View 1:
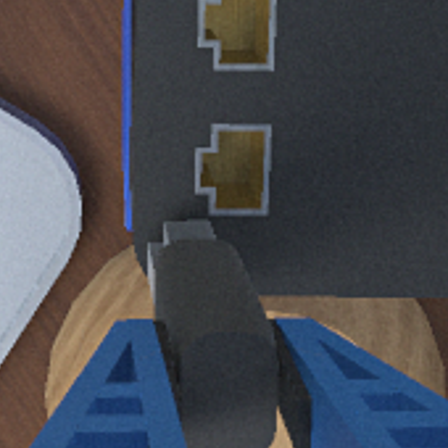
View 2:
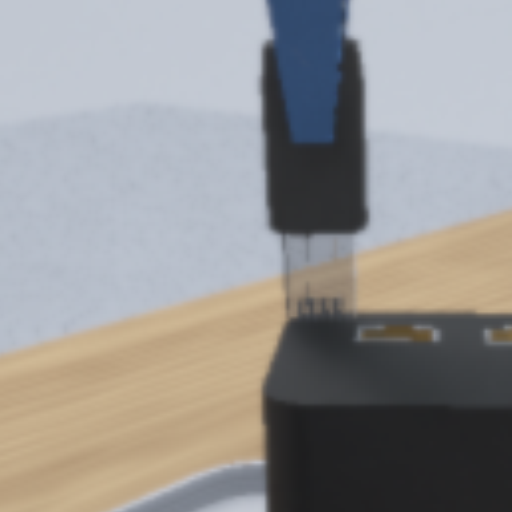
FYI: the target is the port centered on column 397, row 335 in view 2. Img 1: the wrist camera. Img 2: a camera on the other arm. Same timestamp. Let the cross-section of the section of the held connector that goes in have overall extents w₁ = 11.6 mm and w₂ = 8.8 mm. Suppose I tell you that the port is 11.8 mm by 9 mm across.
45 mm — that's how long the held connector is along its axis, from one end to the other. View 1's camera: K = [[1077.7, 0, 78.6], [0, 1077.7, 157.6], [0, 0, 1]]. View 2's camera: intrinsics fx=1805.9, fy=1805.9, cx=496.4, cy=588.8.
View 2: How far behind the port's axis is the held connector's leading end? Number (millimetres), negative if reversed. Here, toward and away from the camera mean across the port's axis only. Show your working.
View 2: tip at (322, 315), port at (397, 335)
View 1: tip at (185, 258), port at (239, 170)
Let g be the gap along the axis, d the offset away from view 2's camera, and s the offset to the right in view 2
s ≈ -12.5 mm
In view 2 it looks 3.3 mm out along the axis: 0.97 g + 0.26 d + 0.01 s = 3.3
In view 1 it looks -12.6 mm across the axis (right is positive): -0.92 d + 0.4 s = -12.6
Solving: g = 1.3 mm, d = 8.3 mm
=> +8.3
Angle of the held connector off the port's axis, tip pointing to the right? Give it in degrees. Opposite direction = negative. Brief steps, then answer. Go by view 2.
Tip at (322, 315)
20 mm back along its center line: (317, 197)
If it were straight, that would be at (319, 196)
The difference has a component of 1.7 px to the left
At about 6.11 px/mm, that's 1.7 / 6.11 = 0.3 mm
Its back end leans asin(0.3 / 20) = 1° that way, so its tip points to the right
=> +1
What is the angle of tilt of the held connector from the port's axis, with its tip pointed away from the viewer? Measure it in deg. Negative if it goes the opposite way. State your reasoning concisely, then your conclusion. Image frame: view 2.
If it were straight, the held connector would be seen about 76° from end-on
It's seen about 74° from end-on
Its back end leans 76 - 74 = 2° toward the viewer, so its tip points away from the viewer
=> +2
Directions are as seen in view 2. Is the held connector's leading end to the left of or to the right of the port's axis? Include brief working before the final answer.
Tip at (322, 315), port at (397, 335)
Gap along the axis ≈ 1.3 mm
Pushed straight in, it lands at (322, 322)
Its miss has a component of 74.8 px to the left
Scale that way ≈ 6.0 px/mm
Offset = 74.8 / 6.0 = 12.5 mm
=> left
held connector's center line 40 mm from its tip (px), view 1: (222, 379)
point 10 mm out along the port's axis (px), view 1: (248, 188)
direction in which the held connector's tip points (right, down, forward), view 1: [-0.01, -0.24, 0.97]
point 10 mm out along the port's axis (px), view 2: (396, 275)
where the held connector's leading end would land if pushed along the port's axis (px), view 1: (184, 255)
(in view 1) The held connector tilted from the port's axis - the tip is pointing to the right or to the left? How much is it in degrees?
left, 2°
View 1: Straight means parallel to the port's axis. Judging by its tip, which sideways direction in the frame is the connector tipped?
Left
